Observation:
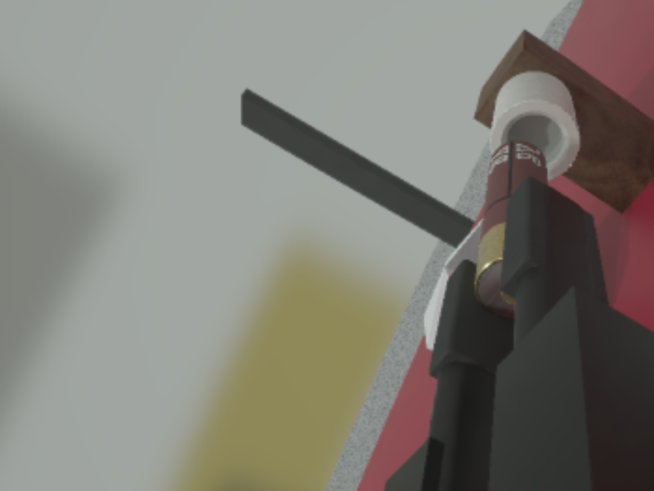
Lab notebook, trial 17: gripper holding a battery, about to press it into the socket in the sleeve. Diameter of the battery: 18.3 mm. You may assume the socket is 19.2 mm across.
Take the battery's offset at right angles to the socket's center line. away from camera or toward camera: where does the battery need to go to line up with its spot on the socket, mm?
toward camera, 3.5 mm

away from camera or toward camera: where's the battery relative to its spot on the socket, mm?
away from camera, 3.5 mm

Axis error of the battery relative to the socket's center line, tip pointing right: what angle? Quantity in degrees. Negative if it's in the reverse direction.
0

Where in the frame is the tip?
x=518, y=166

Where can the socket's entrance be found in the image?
x=535, y=143

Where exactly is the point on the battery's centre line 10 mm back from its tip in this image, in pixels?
x=517, y=179

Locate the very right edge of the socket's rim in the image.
x=563, y=143

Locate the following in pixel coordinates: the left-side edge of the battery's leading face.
x=489, y=166

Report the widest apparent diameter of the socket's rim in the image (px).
57 px

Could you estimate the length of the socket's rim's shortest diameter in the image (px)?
52 px

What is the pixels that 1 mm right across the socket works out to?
3.0

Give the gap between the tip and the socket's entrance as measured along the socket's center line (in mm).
11.0 mm

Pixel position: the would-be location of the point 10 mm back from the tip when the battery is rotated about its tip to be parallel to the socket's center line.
x=517, y=179

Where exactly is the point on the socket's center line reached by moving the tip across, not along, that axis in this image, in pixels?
x=535, y=156

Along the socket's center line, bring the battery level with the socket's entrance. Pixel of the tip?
x=518, y=152
